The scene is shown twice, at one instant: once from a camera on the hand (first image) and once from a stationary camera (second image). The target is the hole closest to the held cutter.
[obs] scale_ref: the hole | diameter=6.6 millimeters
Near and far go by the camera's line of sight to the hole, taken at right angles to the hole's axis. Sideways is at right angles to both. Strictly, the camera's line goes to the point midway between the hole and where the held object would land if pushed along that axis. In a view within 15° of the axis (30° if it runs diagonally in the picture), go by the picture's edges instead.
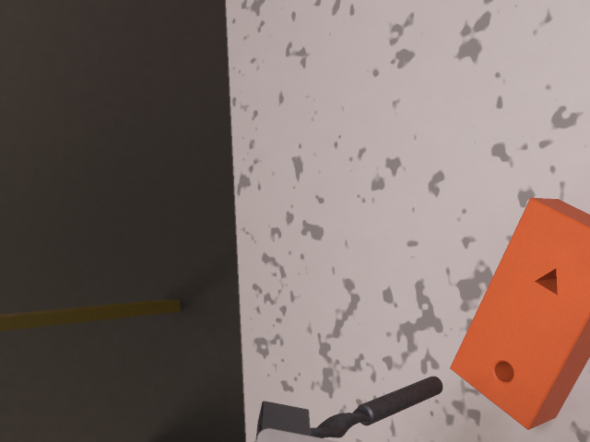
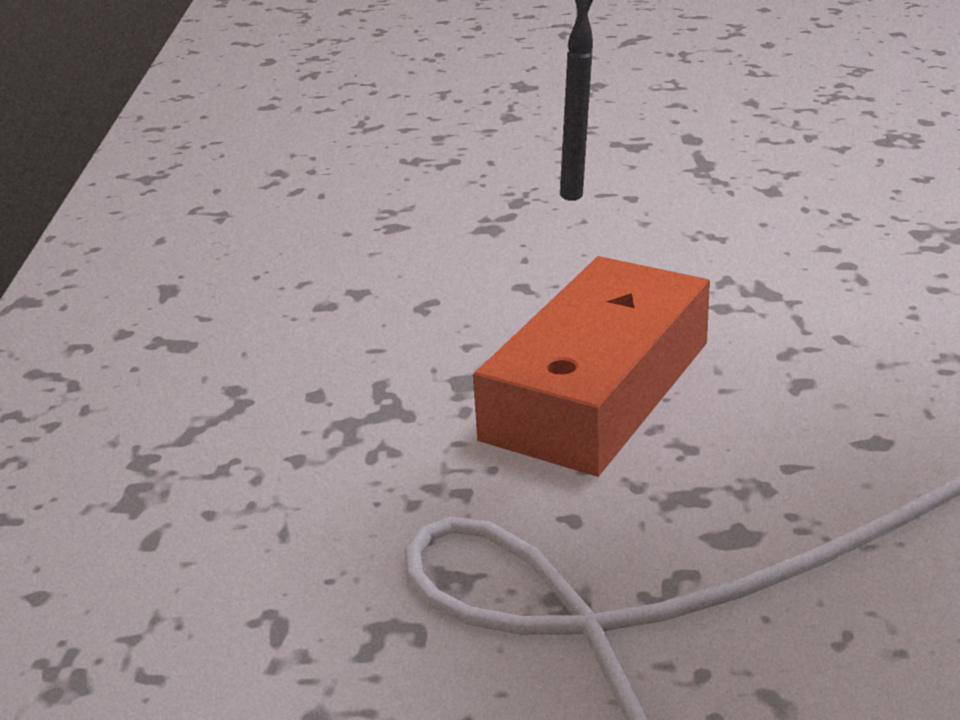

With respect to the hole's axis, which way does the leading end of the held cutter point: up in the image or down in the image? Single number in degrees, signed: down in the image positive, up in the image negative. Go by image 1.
-4
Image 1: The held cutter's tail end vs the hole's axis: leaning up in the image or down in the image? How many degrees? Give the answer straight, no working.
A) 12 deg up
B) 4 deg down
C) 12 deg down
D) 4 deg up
B
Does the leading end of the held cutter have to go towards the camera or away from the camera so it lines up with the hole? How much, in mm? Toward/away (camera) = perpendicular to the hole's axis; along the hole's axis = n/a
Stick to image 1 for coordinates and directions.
Away, 4.0 mm
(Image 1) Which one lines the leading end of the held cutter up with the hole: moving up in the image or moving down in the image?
Down
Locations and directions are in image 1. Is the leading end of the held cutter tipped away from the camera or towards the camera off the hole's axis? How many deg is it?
Away, 3 deg
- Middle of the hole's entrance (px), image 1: (503, 372)
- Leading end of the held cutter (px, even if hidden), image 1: (435, 384)
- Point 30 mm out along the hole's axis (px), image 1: (448, 388)
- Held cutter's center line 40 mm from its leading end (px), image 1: (342, 424)
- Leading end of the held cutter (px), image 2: (571, 196)
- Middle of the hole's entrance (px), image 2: (561, 365)
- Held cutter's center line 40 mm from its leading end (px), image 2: (582, 12)
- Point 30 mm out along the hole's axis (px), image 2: (558, 247)
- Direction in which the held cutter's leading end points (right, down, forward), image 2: [-0.01, 0.83, 0.56]
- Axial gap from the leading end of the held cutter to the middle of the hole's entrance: 40.3 mm
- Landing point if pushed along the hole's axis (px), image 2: (574, 357)
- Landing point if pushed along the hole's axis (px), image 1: (511, 362)
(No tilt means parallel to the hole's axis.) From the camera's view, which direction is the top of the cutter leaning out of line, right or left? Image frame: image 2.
Right
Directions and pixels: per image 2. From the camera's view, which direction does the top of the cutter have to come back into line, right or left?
Left
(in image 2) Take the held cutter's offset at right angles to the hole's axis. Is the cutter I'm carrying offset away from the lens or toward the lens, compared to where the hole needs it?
It's offset away from the lens.
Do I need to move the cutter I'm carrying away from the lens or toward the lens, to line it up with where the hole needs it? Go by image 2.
I need to move it toward the lens.
